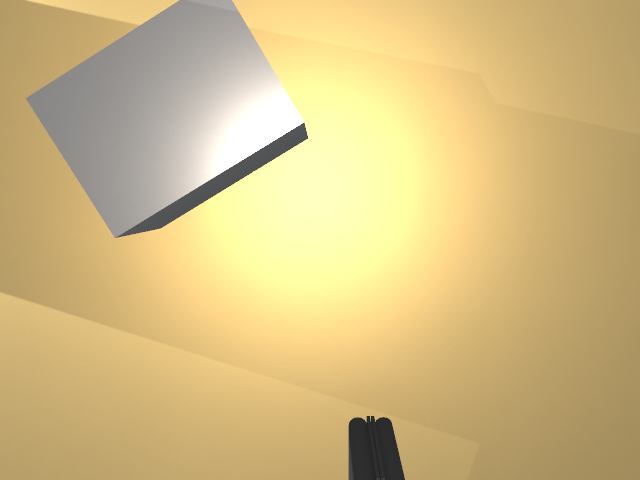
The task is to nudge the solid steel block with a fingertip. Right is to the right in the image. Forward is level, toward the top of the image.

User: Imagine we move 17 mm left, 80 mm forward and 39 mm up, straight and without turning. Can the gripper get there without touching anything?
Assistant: Yes
